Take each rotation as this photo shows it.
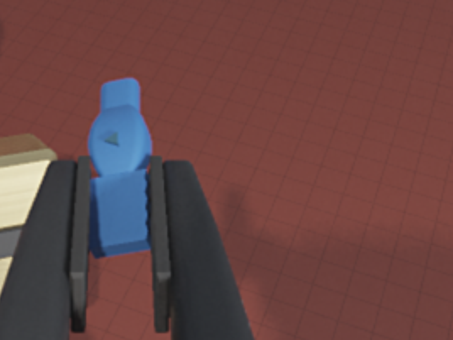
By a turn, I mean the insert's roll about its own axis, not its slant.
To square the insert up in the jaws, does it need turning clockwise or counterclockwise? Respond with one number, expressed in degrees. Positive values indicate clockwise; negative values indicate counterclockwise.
17.2
